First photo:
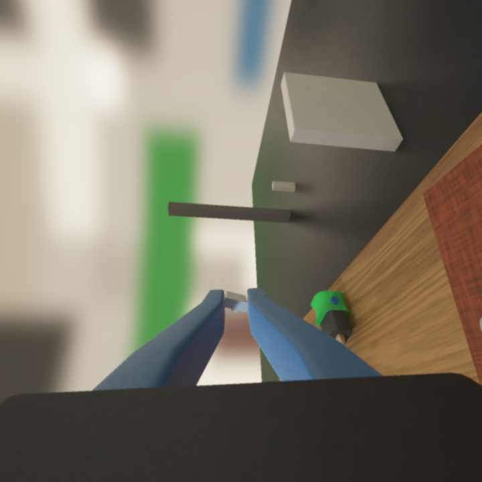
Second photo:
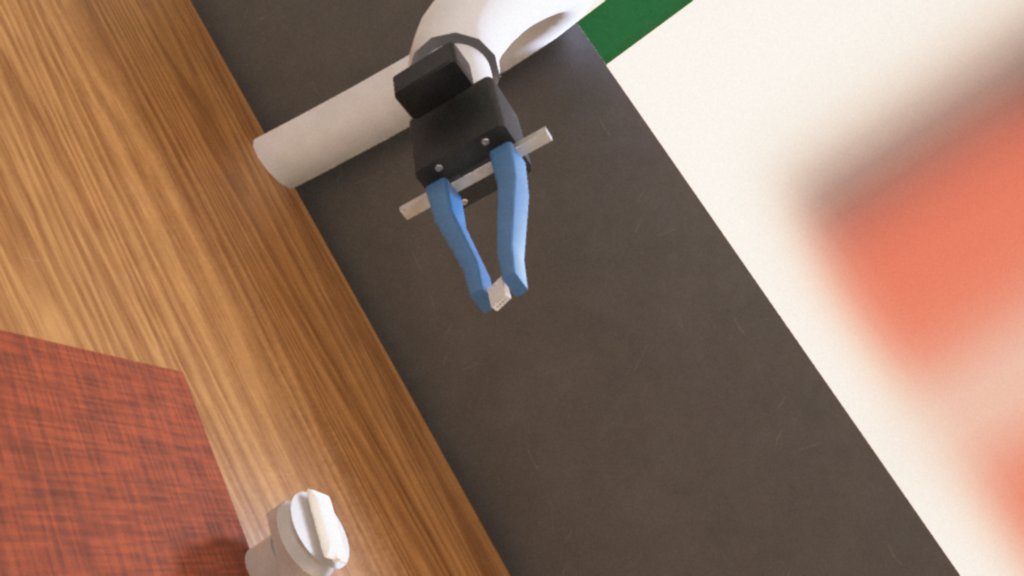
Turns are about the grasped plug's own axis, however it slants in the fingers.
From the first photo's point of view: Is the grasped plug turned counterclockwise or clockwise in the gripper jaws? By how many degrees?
Clockwise, 17 degrees
